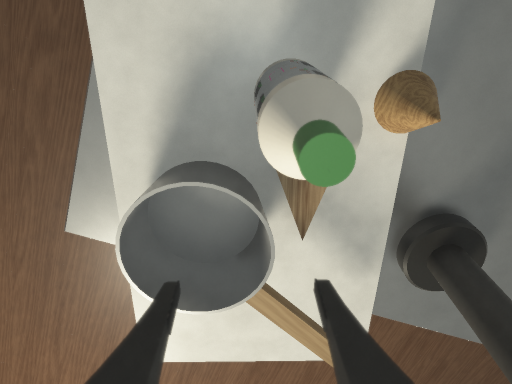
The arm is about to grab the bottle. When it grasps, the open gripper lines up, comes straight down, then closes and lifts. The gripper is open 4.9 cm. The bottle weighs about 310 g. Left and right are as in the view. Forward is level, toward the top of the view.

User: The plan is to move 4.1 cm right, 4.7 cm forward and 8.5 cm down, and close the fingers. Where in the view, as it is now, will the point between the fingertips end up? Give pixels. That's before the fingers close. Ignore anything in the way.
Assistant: (322, 105)

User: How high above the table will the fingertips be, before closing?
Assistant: 14.3 cm

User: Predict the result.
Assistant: The fingers miss it, and close on air.
